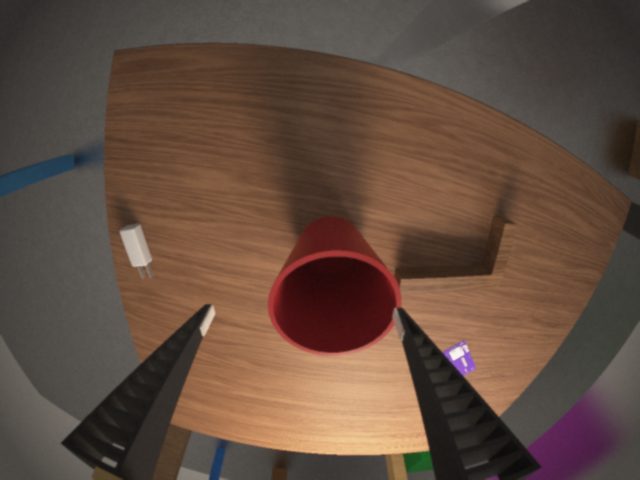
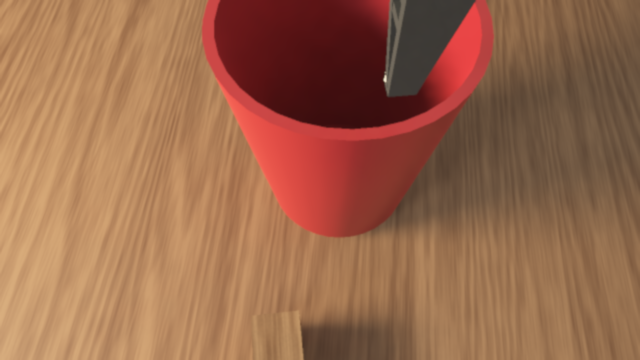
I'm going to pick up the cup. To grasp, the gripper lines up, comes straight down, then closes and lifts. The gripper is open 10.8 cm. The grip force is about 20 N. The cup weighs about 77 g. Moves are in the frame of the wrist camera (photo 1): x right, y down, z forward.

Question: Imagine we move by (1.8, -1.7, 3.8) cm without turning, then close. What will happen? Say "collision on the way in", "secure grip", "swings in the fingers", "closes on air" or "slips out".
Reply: secure grip

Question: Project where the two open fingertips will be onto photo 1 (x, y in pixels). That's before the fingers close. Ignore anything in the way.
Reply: (256, 274) and (404, 275)

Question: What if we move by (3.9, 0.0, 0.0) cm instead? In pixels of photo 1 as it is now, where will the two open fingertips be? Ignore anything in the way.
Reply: (276, 312) and (451, 308)

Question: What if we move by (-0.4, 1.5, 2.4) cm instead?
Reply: (223, 321) and (378, 324)
